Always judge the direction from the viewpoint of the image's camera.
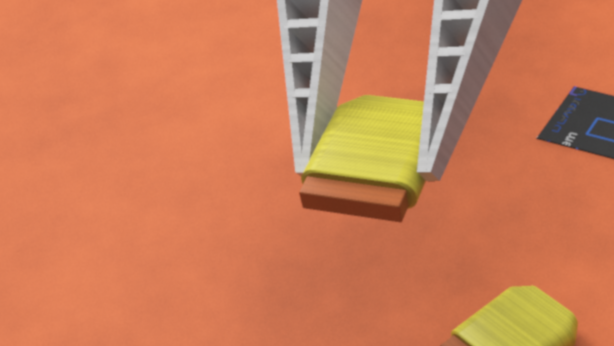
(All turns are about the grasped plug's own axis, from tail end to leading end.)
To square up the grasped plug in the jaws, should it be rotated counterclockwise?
yes
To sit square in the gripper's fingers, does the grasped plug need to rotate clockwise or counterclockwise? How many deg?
counterclockwise, 10°
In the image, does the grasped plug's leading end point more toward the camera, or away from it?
toward
